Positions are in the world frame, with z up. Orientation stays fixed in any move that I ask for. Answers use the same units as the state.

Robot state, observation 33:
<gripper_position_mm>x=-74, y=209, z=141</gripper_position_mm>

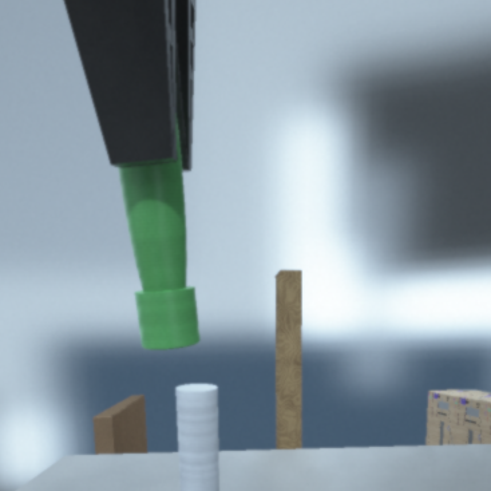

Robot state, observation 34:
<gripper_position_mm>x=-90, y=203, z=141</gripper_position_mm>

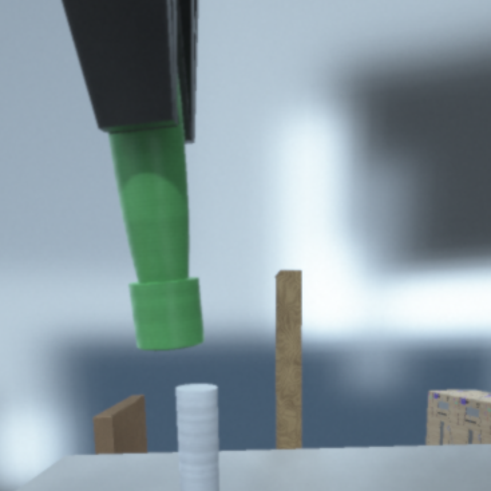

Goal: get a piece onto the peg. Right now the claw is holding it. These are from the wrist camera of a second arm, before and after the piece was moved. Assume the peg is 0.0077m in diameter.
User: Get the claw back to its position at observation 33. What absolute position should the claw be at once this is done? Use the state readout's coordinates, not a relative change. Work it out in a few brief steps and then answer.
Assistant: Now at x=-90, y=203, z=141
Move by x=16, y=6, z=0
x: -90 + 16 = -74
y: 203 + 6 = 209
z: 141 + 0 = 141
=> x=-74, y=209, z=141

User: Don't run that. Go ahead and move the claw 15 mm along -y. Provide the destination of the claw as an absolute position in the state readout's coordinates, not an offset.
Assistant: x=-90, y=188, z=141
